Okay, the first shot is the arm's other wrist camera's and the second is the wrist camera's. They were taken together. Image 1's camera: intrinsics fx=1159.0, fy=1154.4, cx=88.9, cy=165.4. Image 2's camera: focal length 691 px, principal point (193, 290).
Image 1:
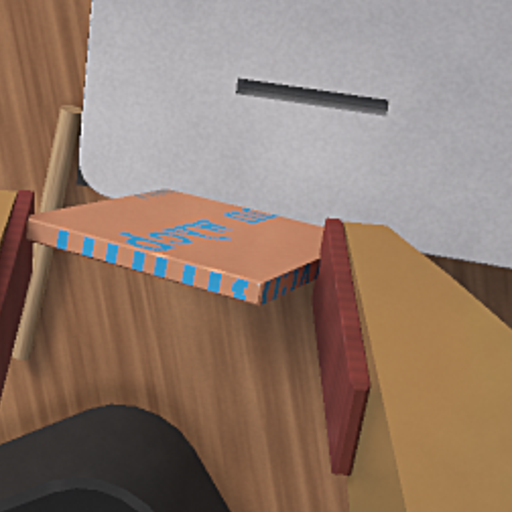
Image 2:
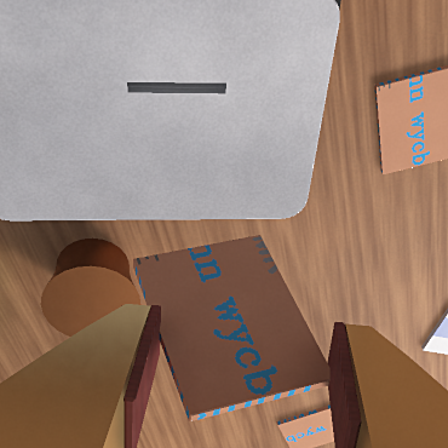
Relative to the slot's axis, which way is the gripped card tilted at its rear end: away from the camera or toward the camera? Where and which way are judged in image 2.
away
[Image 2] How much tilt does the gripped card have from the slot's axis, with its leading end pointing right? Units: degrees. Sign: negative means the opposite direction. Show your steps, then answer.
Leading end at (197, 249)
30 mm back along its center line: (259, 389)
If it were straight, that would be at (214, 372)
The difference has a component of 43.1 px right
At about 6.63 px/mm, that's 43.1 / 6.63 = 6.5 mm
Its rear end leans asin(6.5 / 30) = 13° that way, so its leading end points left
Answer: -13
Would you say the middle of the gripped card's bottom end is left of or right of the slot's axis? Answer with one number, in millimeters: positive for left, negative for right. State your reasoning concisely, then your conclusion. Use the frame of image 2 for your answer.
Leading end at (197, 249), slot at (177, 87)
Gap along the axis ≈ 64.6 mm
Pushed straight in, it lands at (176, 94)
Its miss has a component of 1.9 px left
Scale that way ≈ 4.0 px/mm
Offset = 1.9 / 4.0 = 0.5 mm
Answer: 0.5
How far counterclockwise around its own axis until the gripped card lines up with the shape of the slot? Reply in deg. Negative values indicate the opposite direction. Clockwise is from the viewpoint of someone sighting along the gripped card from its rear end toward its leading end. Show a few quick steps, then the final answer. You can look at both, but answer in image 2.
Across its leading end, its midline runs from (132, 262) to (258, 238)
Matched to the slot, that would run from (132, 262) to (258, 238)
So it's rolled about 0°
Answer: 0
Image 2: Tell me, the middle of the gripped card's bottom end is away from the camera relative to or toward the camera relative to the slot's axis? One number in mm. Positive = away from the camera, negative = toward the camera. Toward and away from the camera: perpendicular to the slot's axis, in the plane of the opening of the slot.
1.7
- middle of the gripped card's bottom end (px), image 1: (261, 220)
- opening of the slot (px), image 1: (311, 97)
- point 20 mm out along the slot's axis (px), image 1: (298, 129)
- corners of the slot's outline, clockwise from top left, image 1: (237, 78), (389, 100), (386, 116), (235, 93)
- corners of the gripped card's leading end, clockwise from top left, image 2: (132, 258), (259, 234), (257, 241), (132, 266)
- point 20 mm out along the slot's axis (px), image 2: (182, 125)
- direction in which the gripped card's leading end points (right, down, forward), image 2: [-0.32, -0.75, 0.58]
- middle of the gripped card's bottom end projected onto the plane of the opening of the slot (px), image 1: (314, 86)
